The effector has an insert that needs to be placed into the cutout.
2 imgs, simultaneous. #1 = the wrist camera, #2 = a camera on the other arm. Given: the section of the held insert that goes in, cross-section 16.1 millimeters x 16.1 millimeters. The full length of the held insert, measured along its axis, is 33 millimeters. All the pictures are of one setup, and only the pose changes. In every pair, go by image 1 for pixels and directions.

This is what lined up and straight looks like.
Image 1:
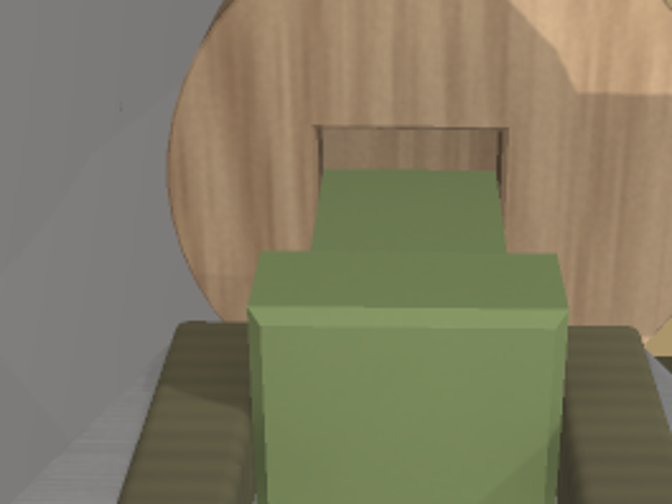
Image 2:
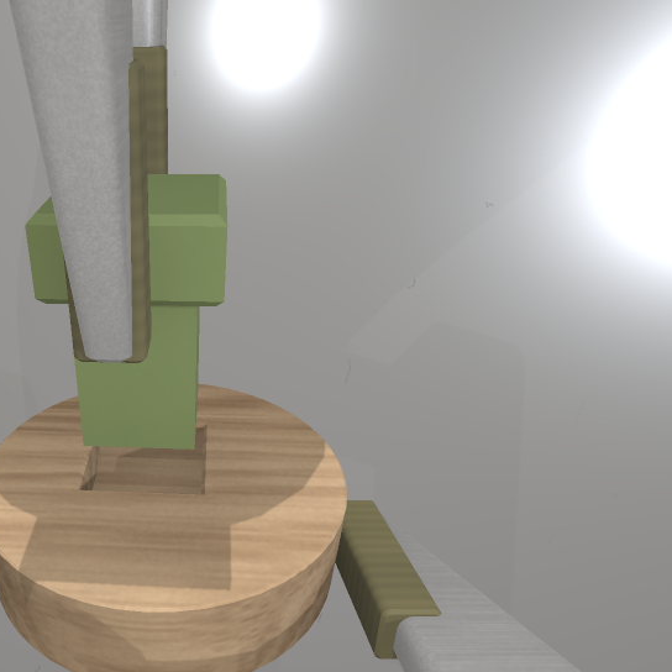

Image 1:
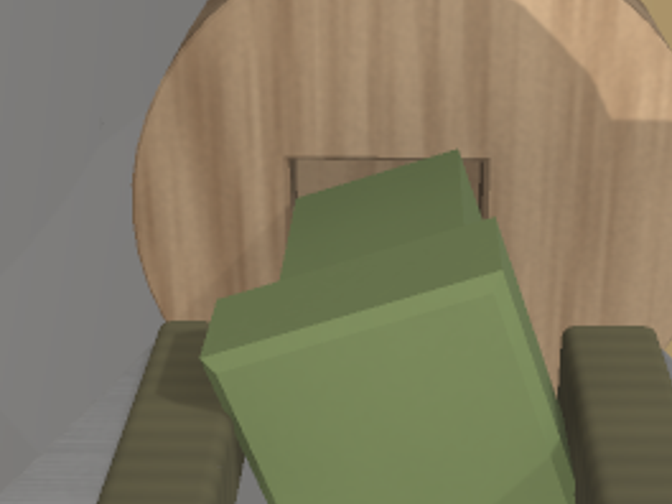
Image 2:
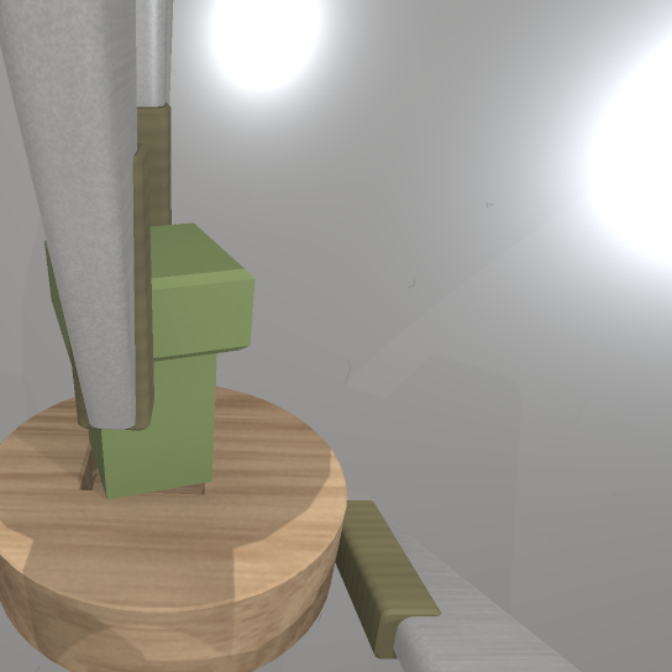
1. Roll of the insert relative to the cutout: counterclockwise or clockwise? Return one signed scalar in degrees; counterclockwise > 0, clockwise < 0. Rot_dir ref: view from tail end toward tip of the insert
19
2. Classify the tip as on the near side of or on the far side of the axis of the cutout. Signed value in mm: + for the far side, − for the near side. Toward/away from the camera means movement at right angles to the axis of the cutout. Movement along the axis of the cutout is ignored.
-0.5
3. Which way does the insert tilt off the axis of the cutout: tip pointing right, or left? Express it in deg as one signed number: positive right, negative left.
0
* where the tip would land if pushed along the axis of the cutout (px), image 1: (403, 245)
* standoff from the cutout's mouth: 0.2 mm

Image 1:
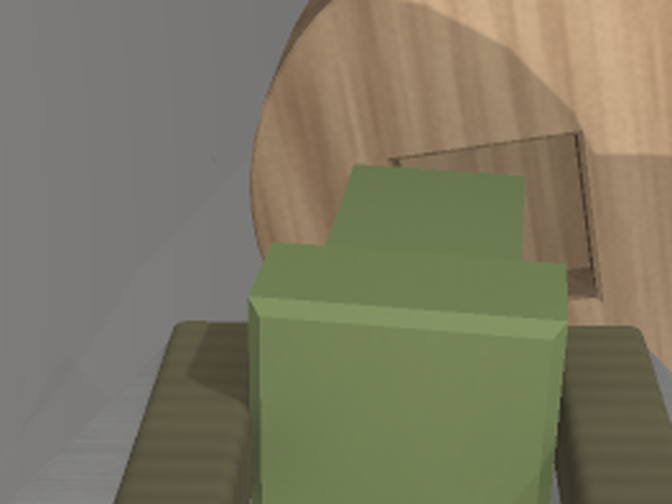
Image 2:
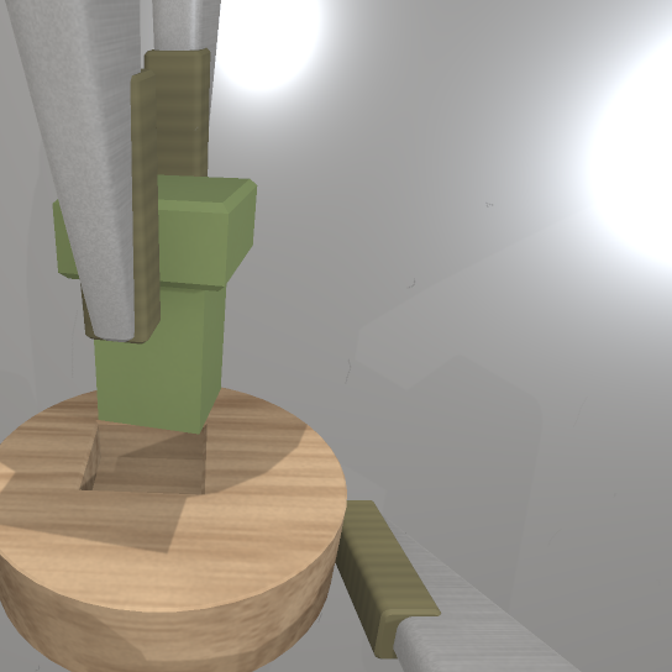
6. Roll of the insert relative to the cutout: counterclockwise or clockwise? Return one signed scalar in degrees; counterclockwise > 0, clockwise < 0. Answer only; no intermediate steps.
-12
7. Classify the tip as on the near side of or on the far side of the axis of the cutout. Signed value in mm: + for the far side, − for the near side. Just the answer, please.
-1.7
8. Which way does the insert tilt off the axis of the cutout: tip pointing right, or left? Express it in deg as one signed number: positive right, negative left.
4
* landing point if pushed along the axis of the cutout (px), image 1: (435, 220)
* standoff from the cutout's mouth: 5.9 mm

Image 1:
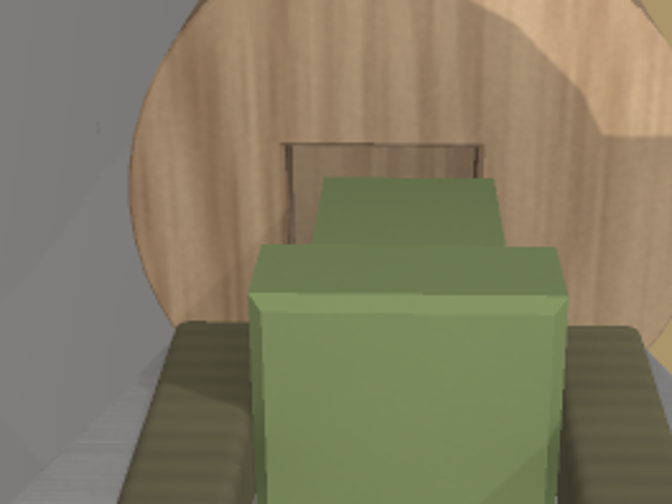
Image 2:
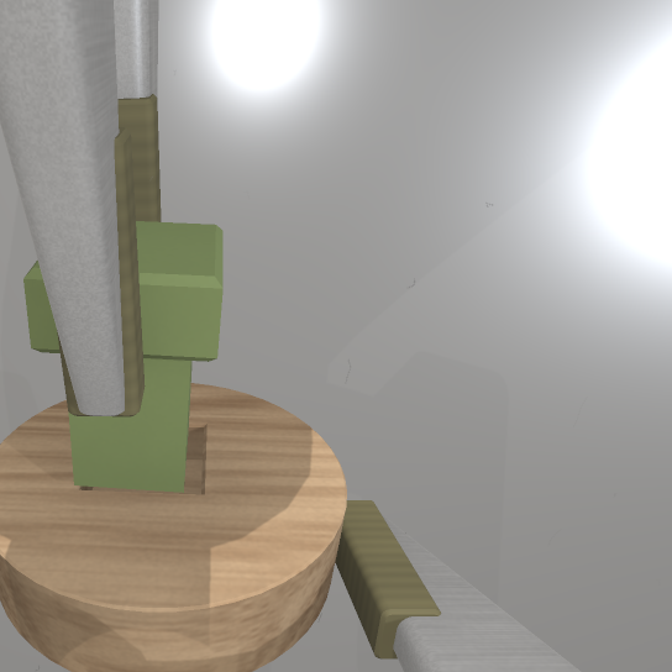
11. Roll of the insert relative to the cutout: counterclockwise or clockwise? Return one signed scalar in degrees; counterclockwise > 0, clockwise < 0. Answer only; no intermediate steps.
0
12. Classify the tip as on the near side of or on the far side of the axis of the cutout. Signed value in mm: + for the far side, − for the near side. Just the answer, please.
1.3
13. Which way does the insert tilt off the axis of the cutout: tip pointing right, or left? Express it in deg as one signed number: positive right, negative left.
0
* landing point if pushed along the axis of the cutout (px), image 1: (408, 249)
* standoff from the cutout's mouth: 1.3 mm
